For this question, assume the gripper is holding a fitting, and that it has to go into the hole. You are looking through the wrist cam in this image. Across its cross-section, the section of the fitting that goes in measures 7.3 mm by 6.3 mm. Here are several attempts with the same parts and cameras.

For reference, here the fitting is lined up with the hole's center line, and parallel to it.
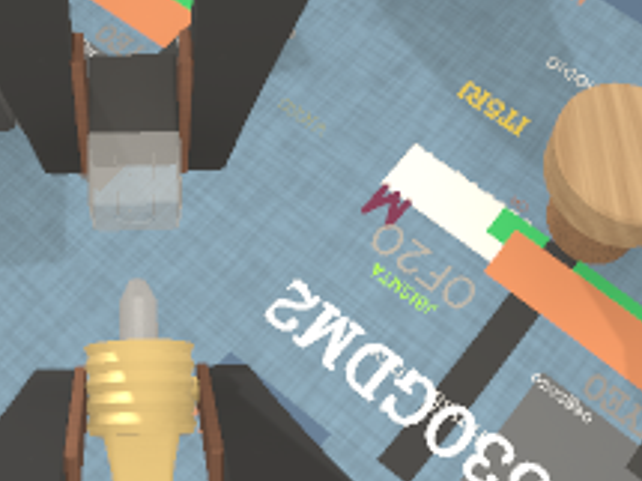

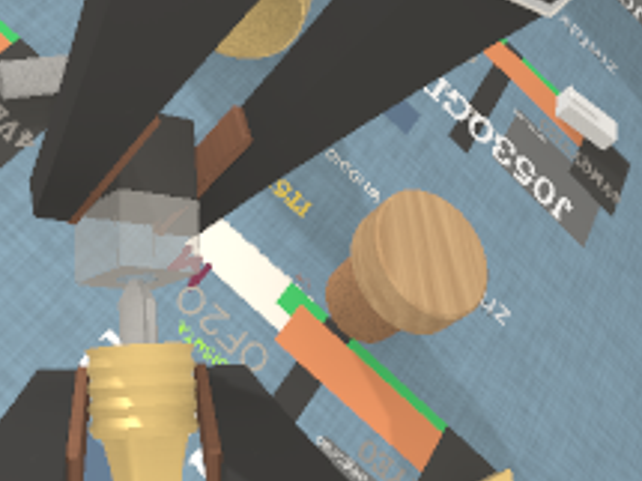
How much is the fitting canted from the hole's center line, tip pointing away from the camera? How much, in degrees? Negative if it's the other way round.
-3
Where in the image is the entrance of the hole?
[136, 279]
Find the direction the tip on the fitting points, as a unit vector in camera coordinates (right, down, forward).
[-0.06, -0.97, 0.22]
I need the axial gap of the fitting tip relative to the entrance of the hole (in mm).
0.2 mm

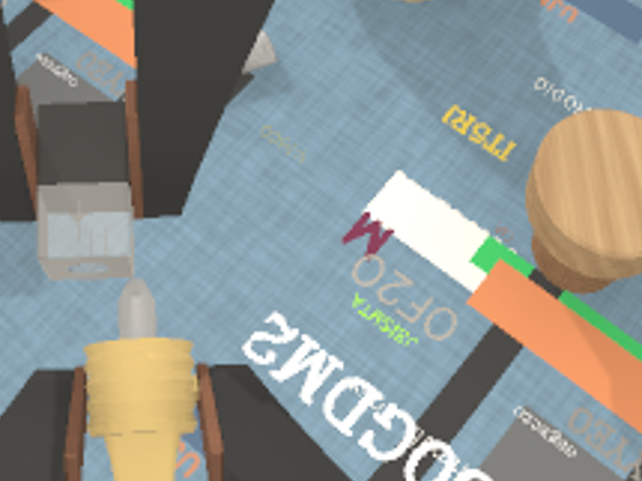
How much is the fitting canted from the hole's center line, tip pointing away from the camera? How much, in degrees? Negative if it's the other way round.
1
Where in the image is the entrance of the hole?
[88, 268]
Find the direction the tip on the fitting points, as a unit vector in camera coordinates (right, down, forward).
[-0.05, -0.96, 0.29]
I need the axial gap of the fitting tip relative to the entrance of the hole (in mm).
2.2 mm

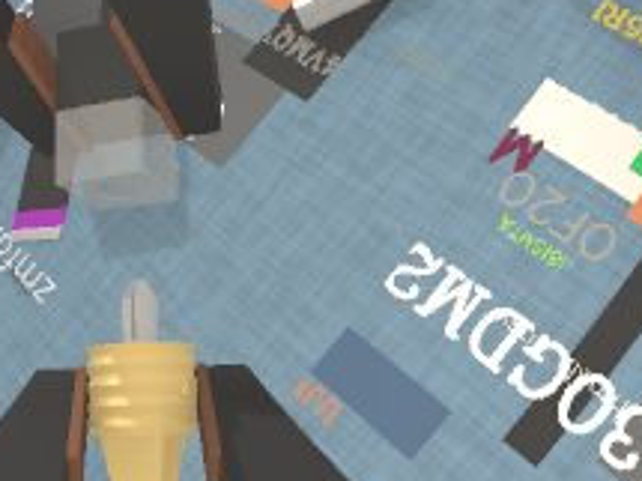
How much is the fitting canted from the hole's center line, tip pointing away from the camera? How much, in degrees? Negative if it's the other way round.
-2
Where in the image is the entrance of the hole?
[118, 192]
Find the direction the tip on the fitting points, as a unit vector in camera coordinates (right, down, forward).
[-0.03, -0.97, 0.24]
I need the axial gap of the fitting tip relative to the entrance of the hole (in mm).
13.1 mm

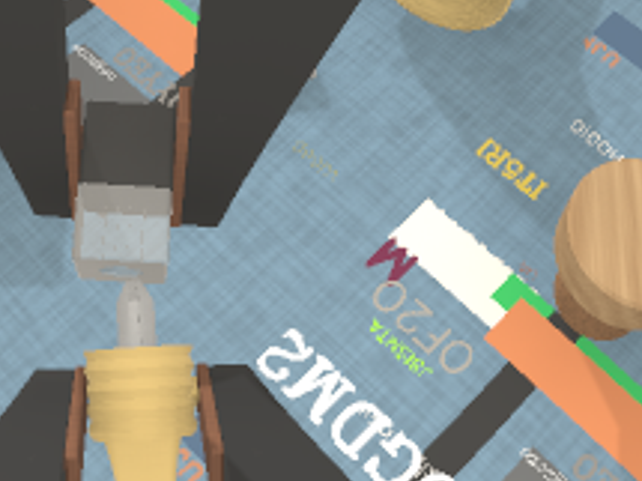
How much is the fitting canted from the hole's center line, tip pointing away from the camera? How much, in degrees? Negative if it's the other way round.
-6
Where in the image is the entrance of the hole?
[120, 271]
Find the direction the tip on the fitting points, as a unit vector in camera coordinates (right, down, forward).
[-0.06, -0.98, 0.18]
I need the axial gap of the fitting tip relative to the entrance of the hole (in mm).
1.4 mm

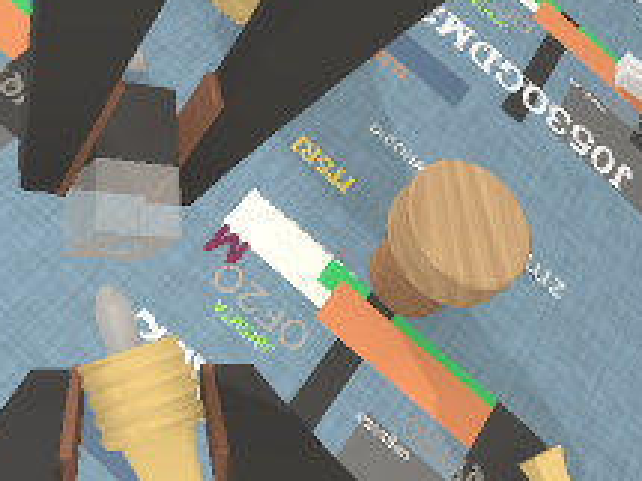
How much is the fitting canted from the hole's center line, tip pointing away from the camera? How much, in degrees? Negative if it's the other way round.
-6
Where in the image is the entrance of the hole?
[121, 247]
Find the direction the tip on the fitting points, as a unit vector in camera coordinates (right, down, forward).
[-0.33, -0.93, 0.15]
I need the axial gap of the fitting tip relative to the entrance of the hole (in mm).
7.0 mm

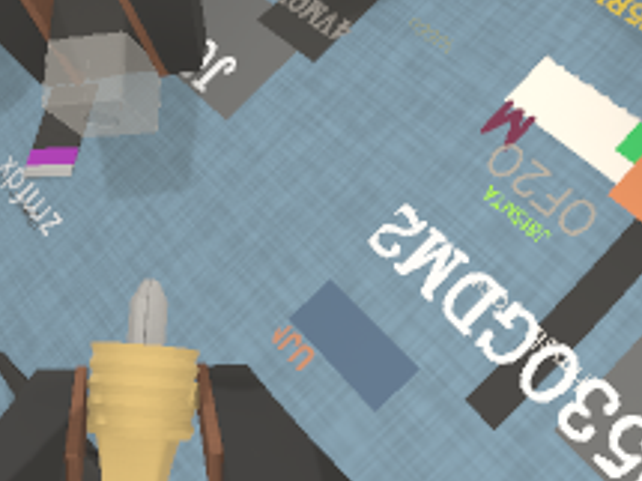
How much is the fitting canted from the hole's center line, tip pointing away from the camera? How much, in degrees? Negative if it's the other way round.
-2
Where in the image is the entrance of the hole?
[100, 120]
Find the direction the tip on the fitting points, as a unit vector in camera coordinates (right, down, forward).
[0.08, -0.97, 0.21]
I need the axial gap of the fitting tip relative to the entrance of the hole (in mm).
27.8 mm

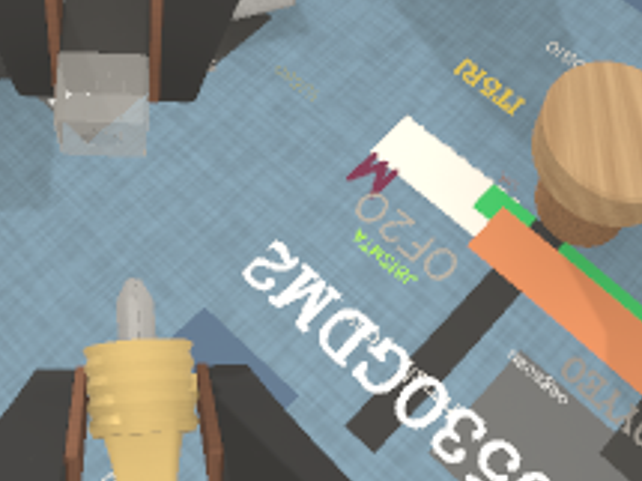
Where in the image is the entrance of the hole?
[101, 139]
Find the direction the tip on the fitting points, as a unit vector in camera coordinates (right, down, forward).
[-0.07, -0.96, 0.27]
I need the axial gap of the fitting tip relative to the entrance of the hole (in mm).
23.4 mm
